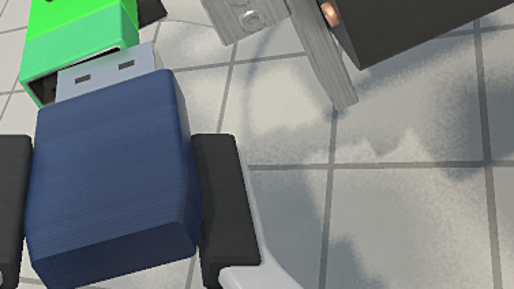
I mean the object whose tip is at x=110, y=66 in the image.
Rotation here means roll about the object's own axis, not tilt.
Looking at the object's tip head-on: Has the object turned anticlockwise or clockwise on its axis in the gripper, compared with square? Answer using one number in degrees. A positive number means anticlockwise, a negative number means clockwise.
-22
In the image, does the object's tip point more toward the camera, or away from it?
away
